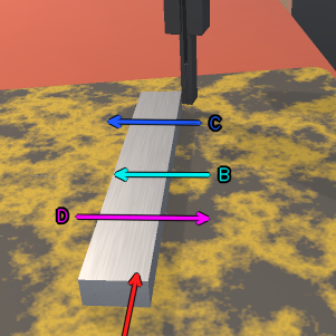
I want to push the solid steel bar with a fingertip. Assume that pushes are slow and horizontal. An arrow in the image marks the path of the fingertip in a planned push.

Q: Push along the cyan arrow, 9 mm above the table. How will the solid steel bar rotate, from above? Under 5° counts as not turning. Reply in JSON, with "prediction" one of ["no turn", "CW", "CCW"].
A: {"prediction": "CW"}
